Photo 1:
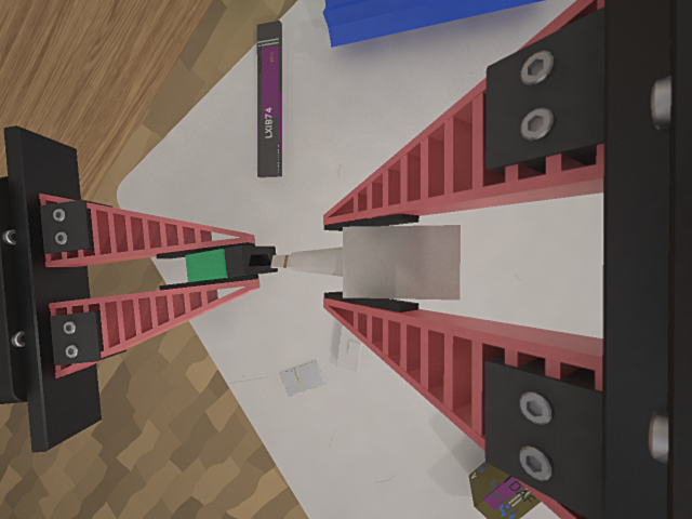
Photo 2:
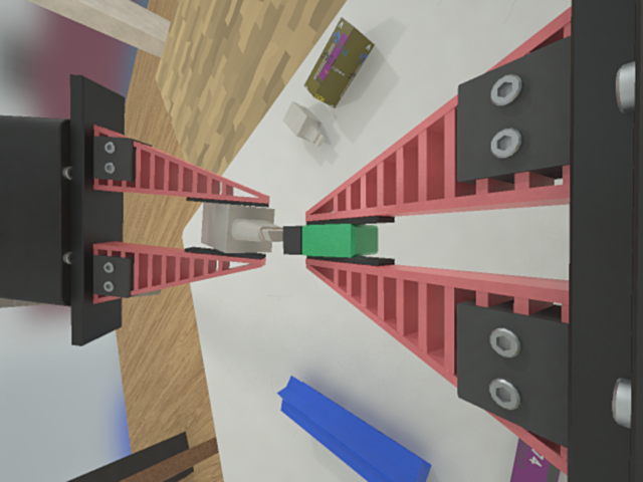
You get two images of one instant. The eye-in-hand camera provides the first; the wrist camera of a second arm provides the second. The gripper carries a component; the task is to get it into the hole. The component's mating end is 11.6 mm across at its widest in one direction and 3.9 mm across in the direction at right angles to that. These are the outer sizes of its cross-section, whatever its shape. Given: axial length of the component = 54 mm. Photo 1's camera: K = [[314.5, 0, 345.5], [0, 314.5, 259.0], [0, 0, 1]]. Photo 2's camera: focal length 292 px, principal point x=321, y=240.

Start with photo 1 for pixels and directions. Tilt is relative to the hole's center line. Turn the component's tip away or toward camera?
away
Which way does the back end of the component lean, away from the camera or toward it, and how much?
Away from the camera, 14 degrees.
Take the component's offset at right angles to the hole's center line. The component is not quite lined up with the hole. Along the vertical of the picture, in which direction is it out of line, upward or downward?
Downward
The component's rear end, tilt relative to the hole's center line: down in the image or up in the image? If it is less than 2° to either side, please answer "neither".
Down
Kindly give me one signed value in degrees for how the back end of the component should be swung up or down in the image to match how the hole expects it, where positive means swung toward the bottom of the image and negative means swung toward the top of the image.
-8°
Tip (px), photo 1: x=277, y=261
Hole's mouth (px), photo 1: x=261, y=259
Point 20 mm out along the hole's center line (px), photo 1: x=312, y=252
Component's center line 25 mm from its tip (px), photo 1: x=355, y=261
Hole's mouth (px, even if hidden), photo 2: x=299, y=239
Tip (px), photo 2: x=280, y=236
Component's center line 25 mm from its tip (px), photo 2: x=249, y=229
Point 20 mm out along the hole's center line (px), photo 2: x=259, y=239
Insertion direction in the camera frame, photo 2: [0.82, 0.00, -0.58]
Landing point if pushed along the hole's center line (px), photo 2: x=297, y=236
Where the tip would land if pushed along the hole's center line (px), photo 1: x=258, y=263
